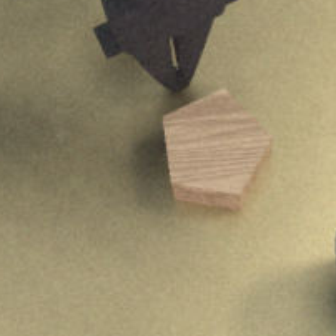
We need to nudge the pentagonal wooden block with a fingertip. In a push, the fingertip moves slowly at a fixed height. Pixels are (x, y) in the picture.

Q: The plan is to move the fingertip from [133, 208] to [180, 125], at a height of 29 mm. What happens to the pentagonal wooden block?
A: It slides, and turns clockwise by about 25° (seen from above).
